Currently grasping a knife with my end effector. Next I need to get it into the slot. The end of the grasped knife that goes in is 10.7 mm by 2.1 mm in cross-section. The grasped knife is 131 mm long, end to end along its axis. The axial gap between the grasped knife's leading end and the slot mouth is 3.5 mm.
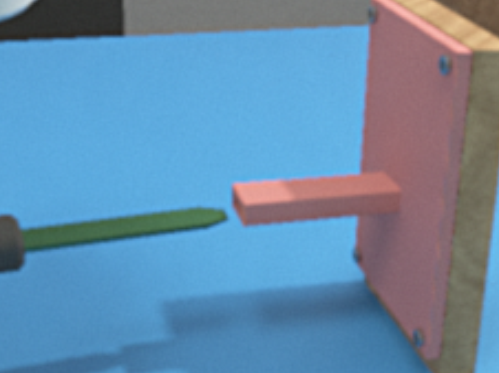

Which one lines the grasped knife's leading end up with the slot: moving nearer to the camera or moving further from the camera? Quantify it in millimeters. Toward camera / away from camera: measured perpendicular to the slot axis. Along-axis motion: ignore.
Can't tell exactly from this view: somewhere between 5 mm nearer and 9 mm further. I'd look again from closer, or from another side.
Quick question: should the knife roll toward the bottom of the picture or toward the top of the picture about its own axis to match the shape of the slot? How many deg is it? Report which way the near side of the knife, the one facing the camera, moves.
Unclear from this view: probably between 33° up and 0°. I'd look again from closer, or from another side.
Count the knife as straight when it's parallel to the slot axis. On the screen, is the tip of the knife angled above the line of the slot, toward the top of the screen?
Yes
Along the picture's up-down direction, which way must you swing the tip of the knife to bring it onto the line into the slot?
Downward
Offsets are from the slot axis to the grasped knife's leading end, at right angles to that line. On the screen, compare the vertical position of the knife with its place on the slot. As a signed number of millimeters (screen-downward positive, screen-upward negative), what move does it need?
-3 mm
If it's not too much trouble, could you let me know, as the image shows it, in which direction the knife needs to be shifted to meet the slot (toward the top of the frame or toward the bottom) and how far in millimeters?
Toward the top of the frame, 3 mm
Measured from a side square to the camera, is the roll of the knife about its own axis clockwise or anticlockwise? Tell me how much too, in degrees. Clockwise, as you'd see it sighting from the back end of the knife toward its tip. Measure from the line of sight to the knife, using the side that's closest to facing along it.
Unclear from this view: somewhere between 62° clockwise and 29° clockwise. I'd look again from closer, or from another side.
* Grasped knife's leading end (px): [226, 214]
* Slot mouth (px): [237, 205]
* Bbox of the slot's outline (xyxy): [233, 193, 241, 217]
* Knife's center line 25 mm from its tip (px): [152, 224]
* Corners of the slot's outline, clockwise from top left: [233, 193], [241, 207], [241, 217], [233, 202]
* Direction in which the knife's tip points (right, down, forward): [0.90, -0.12, 0.41]
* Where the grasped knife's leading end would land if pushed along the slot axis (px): [236, 213]
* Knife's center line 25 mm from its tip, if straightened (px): [151, 221]
